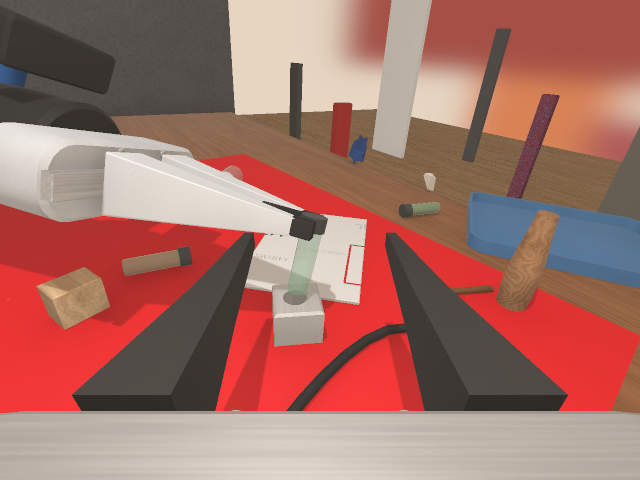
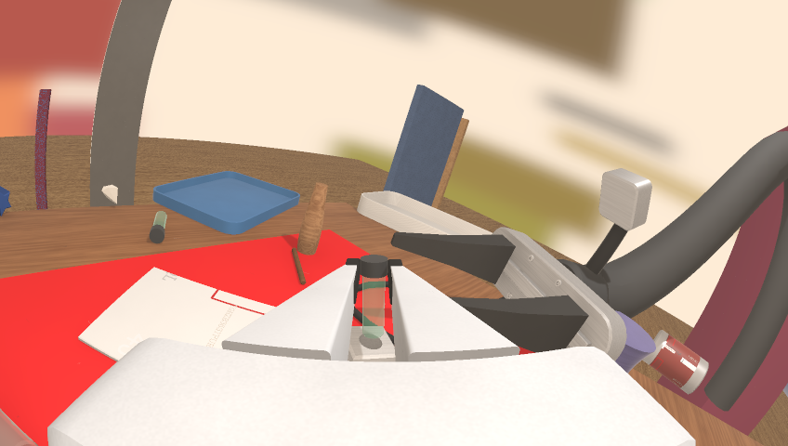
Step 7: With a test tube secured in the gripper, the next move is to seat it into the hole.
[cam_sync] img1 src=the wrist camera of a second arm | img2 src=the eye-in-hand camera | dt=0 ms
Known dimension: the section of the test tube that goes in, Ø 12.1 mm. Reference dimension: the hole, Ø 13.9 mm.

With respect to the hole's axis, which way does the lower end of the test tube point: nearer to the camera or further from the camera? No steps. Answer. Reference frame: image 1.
nearer

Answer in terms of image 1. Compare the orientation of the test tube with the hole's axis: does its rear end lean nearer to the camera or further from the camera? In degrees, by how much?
13.1° further

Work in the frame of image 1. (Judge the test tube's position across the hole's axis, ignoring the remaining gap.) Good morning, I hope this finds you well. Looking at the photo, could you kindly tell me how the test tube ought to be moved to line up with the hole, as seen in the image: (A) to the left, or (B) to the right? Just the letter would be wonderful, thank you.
A

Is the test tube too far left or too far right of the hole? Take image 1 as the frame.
right

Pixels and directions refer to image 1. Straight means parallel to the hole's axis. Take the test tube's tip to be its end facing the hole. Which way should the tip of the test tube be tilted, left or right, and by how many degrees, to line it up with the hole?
Right, 10.7 degrees

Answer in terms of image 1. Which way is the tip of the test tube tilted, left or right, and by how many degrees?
Left, 10.7 degrees
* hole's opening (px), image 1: [295, 297]
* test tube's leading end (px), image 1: [297, 291]
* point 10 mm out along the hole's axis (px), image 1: [295, 283]
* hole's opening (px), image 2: [370, 341]
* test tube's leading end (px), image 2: [373, 333]
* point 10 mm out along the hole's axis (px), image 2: [375, 328]
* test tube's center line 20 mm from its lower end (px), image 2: [373, 302]
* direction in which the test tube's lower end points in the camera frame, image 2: [-0.03, 0.98, 0.21]
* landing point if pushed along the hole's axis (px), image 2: [370, 339]
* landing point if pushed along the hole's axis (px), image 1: [297, 297]

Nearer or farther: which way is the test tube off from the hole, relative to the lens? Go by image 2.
Farther

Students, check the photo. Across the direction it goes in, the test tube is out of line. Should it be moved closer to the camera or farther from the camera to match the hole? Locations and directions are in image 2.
Closer

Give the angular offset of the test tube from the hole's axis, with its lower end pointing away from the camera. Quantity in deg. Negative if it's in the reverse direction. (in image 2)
-4.1

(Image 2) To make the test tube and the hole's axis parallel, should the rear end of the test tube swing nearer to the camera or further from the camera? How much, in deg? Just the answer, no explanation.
4.1° nearer
